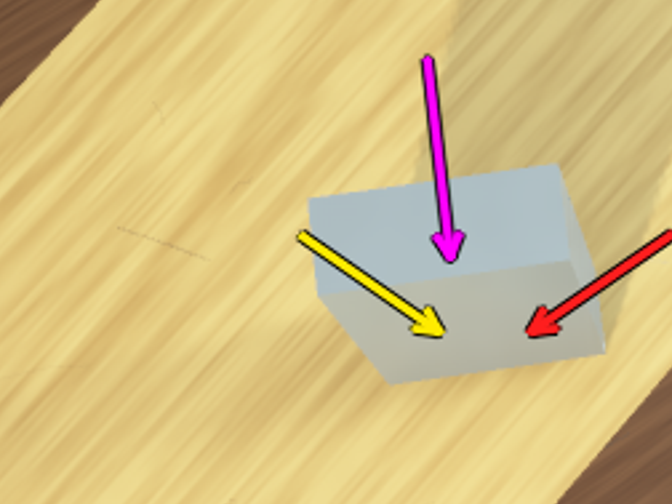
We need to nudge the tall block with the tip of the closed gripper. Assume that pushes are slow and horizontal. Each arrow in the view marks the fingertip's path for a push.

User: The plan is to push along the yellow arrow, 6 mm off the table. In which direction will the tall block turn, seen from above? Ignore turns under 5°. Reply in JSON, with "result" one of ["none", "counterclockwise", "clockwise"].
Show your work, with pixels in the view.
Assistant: The push goes from (302, 236) to (439, 331).
In the view, it goes mostly right.
The center of mass is at (467, 282). Projected to the push's height, it's at (490, 323).
The push's line passes below the center of mass.
Pushing right, below the center of mass, turns it counterclockwise.
Answer: {"result": "counterclockwise"}
